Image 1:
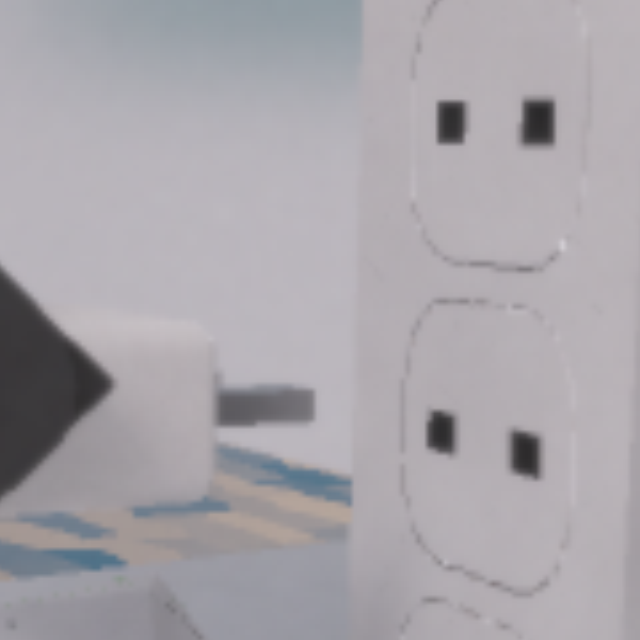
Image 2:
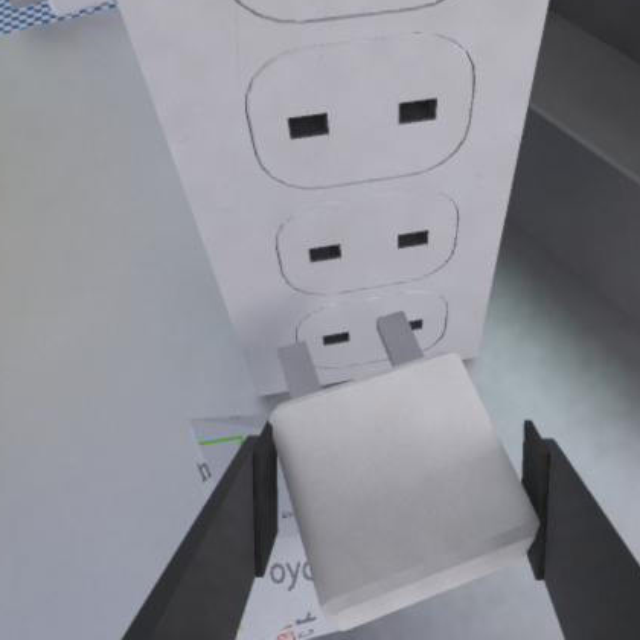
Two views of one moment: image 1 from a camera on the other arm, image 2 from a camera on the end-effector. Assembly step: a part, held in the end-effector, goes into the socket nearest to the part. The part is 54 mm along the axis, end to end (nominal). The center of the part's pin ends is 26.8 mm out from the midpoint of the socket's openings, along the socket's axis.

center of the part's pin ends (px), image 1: [255, 393]
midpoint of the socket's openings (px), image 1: [481, 442]
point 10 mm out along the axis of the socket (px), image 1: [412, 445]
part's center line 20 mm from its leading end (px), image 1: [111, 399]
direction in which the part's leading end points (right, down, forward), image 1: [0.77, -0.08, 0.63]
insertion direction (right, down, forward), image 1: [0.86, -0.05, 0.51]
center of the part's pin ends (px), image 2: [341, 332]
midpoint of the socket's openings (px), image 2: [369, 246]
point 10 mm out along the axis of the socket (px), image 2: [376, 278]
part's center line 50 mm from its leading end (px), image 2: [427, 563]
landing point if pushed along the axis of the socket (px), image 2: [323, 238]
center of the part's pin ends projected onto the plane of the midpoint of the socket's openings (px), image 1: [443, 389]

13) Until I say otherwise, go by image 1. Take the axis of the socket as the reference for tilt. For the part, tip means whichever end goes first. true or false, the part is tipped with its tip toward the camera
false

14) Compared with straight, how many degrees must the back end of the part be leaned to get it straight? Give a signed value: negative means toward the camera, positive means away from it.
+9°

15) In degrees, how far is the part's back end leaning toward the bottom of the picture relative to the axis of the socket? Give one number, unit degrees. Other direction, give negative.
1

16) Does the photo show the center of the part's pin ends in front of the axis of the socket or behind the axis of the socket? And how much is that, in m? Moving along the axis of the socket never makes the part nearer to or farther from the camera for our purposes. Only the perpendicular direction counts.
behind, 0.0101 m

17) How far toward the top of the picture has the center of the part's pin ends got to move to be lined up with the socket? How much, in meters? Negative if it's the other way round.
-0.0071

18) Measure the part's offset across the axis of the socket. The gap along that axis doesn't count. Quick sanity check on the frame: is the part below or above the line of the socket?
Above
